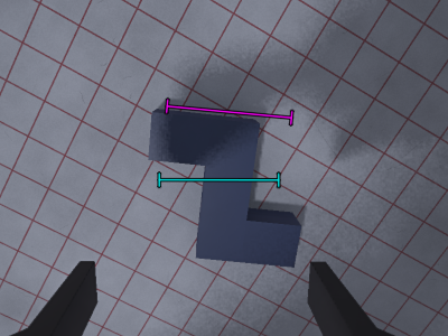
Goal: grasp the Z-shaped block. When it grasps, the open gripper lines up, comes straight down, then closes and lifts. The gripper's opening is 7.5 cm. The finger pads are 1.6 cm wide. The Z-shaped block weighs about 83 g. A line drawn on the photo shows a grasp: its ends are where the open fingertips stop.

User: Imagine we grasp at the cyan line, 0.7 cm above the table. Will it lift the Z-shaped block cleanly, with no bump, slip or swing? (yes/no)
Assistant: yes
